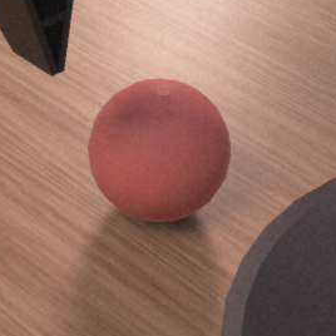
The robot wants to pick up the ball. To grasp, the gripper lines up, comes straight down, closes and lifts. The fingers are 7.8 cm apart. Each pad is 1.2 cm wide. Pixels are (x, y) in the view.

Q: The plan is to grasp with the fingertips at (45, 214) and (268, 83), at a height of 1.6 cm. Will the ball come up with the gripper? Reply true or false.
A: true
